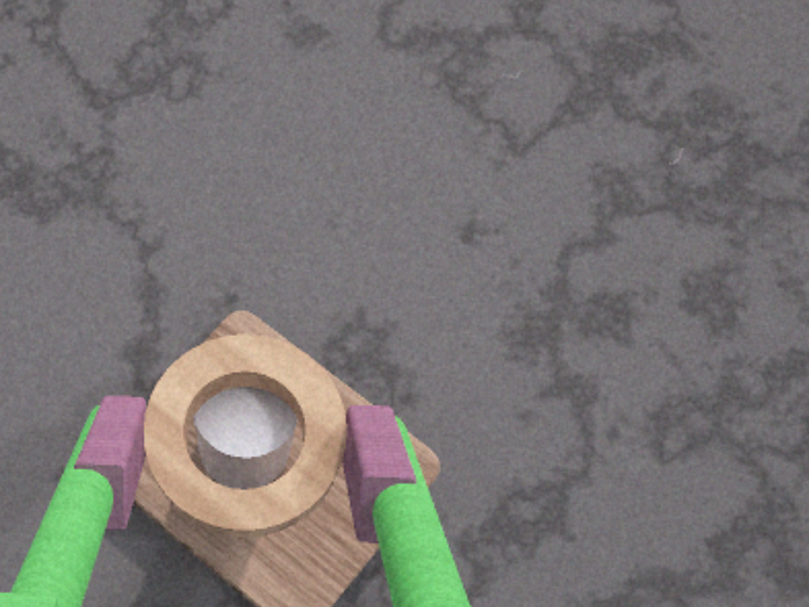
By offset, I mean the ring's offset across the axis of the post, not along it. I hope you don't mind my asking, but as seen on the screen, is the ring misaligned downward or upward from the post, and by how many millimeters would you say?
Downward, 9.1 mm
